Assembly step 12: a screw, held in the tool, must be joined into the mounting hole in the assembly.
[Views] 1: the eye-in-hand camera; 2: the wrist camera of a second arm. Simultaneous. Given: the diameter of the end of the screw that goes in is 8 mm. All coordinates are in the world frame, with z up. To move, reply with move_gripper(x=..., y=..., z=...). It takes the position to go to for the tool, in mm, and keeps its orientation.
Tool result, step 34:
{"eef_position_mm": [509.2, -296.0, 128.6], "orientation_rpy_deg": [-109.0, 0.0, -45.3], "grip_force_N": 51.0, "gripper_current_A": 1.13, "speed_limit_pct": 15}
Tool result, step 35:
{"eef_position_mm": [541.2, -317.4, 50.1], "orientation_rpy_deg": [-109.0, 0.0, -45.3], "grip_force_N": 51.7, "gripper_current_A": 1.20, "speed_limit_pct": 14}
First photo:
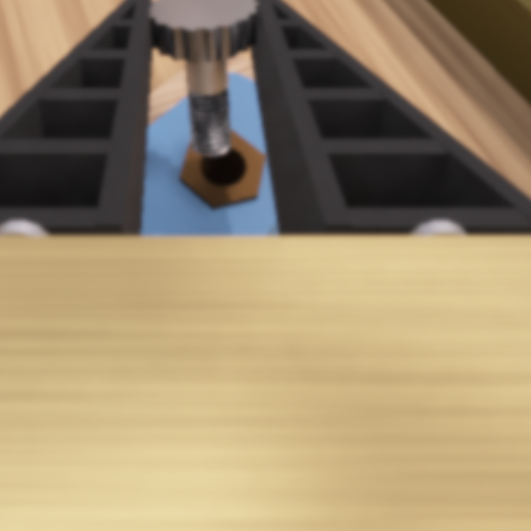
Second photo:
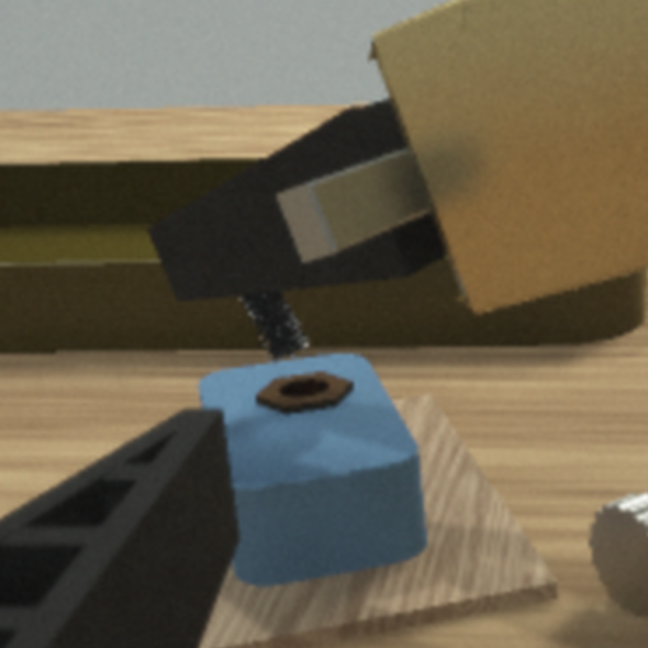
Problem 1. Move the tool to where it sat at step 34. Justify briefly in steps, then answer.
Now at [541.2, -317.4, 50.1]
Move by [-32.0, 21.4, 78.5]
x: 541.2 - 32.0 = 509.2
y: -317.4 + 21.4 = -296.0
z: 50.1 + 78.5 = 128.6
So: move_gripper(x=509.2, y=-296.0, z=128.6)

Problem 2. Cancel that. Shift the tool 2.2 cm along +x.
move_gripper(x=563.2, y=-317.4, z=50.1)
